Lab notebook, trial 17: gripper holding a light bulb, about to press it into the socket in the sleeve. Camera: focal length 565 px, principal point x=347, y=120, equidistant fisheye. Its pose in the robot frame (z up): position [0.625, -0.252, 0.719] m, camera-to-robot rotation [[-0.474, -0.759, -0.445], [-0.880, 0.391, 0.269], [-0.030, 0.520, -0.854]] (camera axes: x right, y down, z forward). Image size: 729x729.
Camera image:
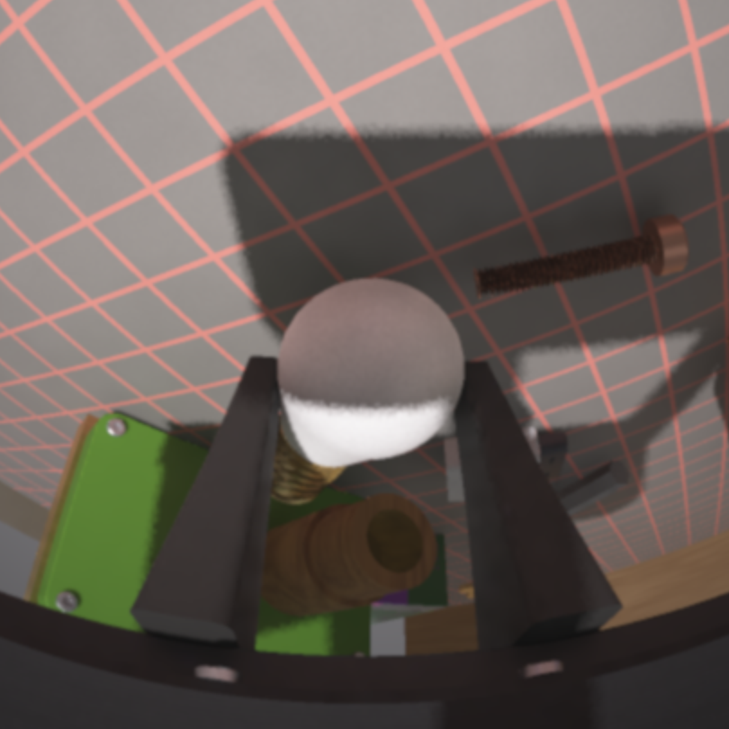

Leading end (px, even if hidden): x=286, y=472
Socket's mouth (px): x=395, y=540
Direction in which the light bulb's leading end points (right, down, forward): [-0.46, 0.84, 0.29]
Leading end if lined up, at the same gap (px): x=421, y=531
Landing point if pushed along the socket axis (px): x=265, y=483
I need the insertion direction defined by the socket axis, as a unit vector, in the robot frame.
[-0.45, 0.89, 0.00]
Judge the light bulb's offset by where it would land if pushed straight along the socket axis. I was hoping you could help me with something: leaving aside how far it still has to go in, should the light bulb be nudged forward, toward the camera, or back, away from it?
back
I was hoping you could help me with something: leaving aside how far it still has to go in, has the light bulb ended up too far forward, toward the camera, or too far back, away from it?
forward
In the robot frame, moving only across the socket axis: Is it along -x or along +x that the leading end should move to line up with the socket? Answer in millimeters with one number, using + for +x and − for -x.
-33
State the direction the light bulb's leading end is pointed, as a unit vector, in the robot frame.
[-0.55, 0.81, 0.20]
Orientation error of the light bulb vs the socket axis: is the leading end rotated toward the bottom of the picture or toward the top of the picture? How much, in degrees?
Down, 14°
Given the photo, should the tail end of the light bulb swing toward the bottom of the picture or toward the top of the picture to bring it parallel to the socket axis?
Down
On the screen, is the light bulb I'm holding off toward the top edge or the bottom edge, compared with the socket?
top
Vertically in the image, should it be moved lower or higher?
Lower
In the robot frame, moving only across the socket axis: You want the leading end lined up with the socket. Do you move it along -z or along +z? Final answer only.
+z
